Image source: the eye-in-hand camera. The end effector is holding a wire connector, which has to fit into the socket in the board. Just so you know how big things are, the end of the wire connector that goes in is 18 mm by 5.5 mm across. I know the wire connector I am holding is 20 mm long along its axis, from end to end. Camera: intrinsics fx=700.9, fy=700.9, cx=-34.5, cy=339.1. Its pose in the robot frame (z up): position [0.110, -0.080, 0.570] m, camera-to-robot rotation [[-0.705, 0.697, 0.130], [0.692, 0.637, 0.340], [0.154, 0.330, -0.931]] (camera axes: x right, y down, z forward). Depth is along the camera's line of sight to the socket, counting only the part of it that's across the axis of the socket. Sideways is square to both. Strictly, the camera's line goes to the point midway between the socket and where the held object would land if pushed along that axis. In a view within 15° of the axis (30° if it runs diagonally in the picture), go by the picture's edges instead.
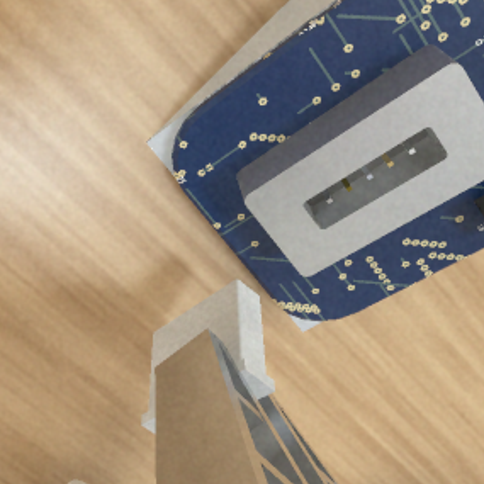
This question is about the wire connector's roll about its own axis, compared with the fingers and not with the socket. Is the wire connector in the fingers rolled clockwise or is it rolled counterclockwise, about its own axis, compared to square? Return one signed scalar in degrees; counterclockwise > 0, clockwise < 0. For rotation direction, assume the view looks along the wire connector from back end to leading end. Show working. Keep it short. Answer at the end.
Across its leading end, its midline runs from (163,340) to (249,286)
Square in the fingers, that would run from (159,337) to (253,290)
So it's rolled about 7° counterclockwise
Final answer: 7
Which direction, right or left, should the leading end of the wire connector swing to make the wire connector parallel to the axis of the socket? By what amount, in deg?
8° left
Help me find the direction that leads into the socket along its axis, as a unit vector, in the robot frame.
[-0.44, 0.00, -0.90]
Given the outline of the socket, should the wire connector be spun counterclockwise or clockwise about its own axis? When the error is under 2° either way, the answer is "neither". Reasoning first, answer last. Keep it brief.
Across its leading end, its midline runs from (163,340) to (249,286)
Matched to the socket, that would run from (158,336) to (254,292)
So it's rolled about 9° counterclockwise
Final answer: clockwise
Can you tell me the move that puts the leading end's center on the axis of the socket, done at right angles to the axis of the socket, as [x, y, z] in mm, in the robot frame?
[-27.4, -3.4, 13.2]
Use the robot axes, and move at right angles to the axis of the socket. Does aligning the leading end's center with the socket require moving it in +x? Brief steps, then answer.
Move right ≈ 28.6 mm, along [-0.87, 0.25, 0.42]
Move away from the camera ≈ -10.8 mm, along [0.22, 0.97, -0.11]
x: 28.6 × -0.87 + -10.8 × 0.22 = -27.3 mm
Final answer: no
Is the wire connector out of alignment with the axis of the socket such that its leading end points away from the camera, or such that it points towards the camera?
towards
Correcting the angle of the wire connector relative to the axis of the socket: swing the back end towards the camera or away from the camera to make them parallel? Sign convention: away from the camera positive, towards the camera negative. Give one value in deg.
-6
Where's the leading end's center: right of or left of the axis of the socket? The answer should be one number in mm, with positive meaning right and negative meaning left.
-28.6
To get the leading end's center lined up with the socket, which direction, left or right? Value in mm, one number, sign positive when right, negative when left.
28.6
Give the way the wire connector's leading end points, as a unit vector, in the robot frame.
[-0.57, -0.07, -0.82]
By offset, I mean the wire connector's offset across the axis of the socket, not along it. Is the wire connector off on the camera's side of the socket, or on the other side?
the other side
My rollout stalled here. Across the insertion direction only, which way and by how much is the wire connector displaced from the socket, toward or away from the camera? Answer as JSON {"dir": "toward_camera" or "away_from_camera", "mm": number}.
{"dir": "away_from_camera", "mm": 10.8}
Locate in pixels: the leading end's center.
(204,315)
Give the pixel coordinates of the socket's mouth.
(372,181)
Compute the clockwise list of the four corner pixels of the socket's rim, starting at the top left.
(301,204), (429,125), (449,156), (321,231)
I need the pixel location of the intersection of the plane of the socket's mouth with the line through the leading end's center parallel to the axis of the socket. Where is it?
(202,303)
